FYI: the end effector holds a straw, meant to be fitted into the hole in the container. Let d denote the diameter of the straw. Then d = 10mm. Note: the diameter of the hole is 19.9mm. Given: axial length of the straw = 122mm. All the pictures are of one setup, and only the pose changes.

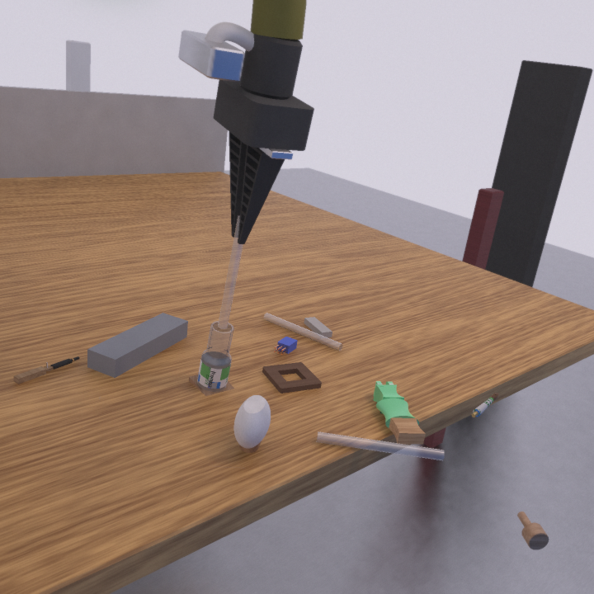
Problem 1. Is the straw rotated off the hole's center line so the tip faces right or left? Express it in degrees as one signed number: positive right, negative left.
0
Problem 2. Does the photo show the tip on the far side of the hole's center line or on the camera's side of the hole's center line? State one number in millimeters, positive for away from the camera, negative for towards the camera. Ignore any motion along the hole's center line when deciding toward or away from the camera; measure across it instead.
0
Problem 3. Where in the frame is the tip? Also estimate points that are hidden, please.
(222, 326)
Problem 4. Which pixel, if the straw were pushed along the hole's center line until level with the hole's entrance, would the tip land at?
(222, 326)

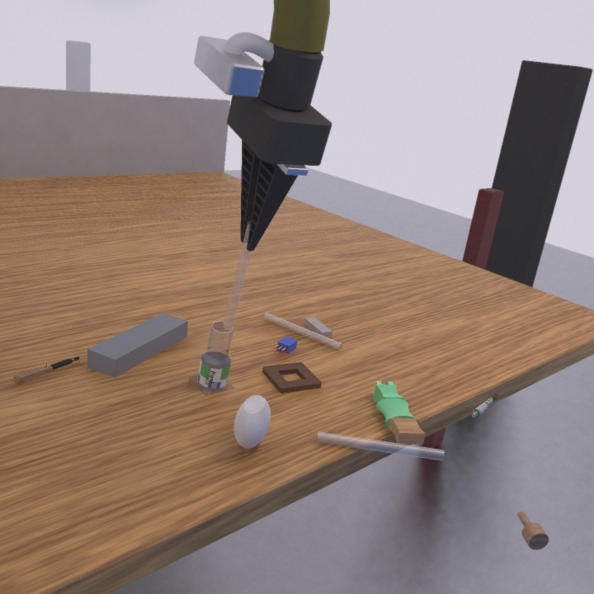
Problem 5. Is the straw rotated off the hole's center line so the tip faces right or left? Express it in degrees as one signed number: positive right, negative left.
-2
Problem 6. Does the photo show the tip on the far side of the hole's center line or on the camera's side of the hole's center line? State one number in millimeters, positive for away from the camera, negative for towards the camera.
0
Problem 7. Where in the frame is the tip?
(227, 327)
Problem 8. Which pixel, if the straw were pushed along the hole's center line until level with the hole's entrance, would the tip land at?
(227, 327)

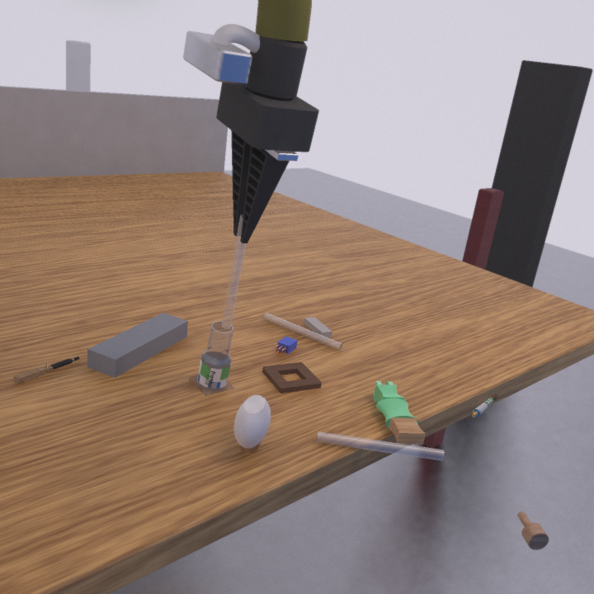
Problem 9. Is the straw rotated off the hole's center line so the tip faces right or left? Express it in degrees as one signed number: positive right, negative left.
1
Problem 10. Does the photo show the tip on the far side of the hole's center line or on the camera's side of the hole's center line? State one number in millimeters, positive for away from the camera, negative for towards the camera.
2
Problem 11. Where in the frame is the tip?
(226, 326)
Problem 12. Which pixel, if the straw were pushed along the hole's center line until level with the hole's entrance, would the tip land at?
(226, 326)

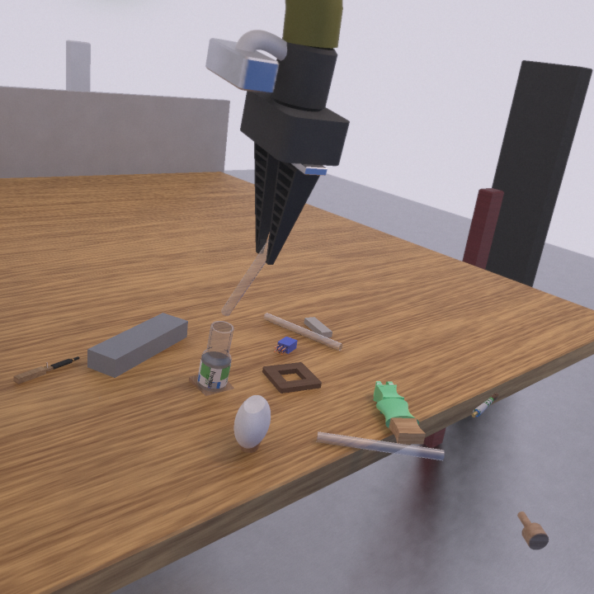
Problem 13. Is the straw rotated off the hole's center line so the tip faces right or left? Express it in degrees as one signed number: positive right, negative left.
-14
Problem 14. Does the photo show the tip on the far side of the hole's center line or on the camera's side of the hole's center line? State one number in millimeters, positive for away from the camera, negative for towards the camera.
5
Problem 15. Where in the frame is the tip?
(225, 312)
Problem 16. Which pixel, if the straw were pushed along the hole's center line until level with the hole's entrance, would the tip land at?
(223, 324)

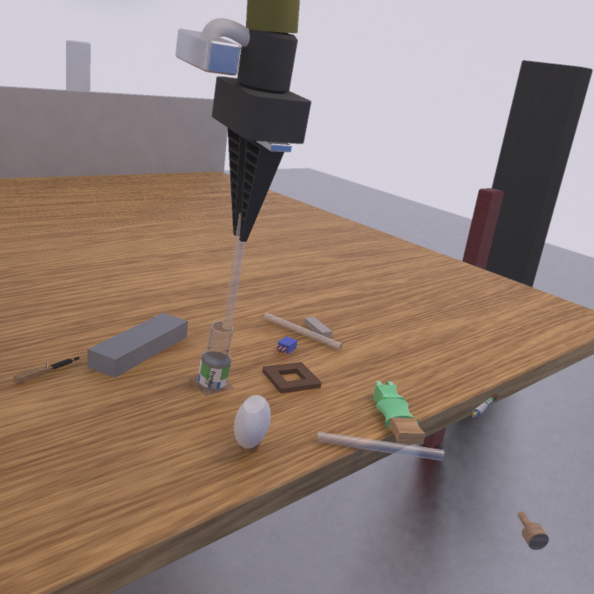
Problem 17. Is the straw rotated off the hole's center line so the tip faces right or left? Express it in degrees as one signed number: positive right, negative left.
2
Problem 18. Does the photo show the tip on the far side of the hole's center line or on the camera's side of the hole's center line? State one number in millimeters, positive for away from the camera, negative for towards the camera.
-3
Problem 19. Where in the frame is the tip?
(227, 327)
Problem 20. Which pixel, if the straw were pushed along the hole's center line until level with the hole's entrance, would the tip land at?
(226, 329)

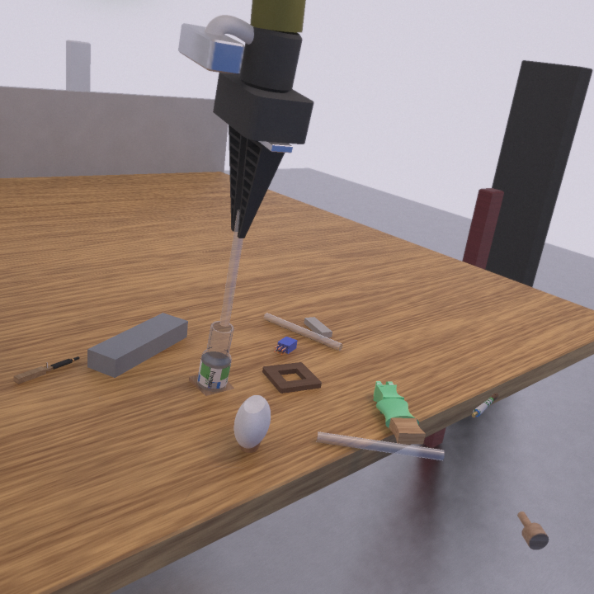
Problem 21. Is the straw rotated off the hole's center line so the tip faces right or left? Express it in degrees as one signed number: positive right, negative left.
1
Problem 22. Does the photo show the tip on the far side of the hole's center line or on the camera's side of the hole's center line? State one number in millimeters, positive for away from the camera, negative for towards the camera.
-3
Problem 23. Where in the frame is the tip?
(224, 324)
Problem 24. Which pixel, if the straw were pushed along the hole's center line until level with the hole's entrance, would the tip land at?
(223, 328)

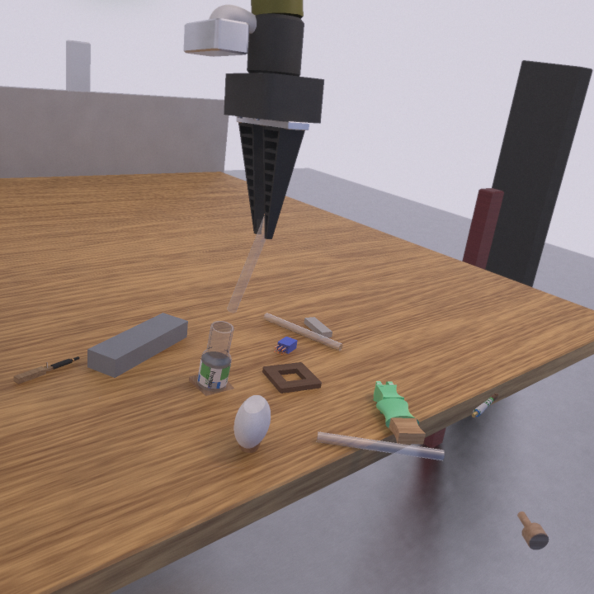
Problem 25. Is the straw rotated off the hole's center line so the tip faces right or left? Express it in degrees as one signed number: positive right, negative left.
-8
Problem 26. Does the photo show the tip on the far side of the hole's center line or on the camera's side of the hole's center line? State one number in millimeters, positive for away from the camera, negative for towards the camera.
2
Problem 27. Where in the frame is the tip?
(231, 309)
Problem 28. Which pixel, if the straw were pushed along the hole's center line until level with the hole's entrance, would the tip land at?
(228, 326)

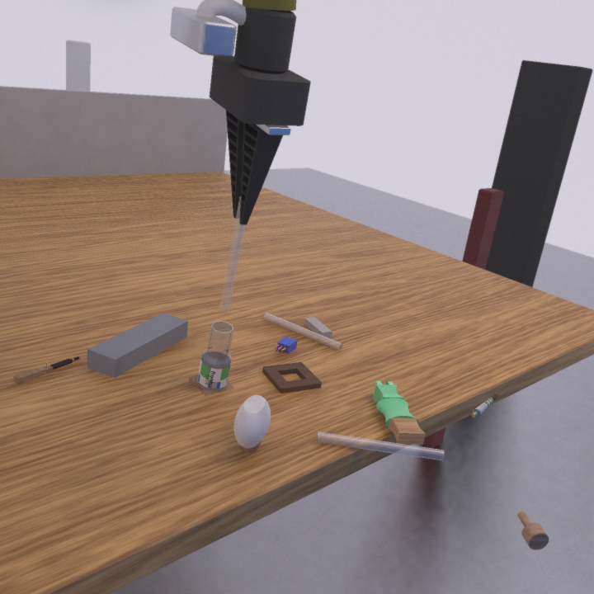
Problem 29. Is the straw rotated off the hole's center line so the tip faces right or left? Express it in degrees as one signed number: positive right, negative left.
0
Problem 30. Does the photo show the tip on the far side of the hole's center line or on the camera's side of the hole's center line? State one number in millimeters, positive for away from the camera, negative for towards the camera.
1
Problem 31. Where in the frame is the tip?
(224, 309)
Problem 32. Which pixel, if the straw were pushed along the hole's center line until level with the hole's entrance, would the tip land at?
(221, 326)
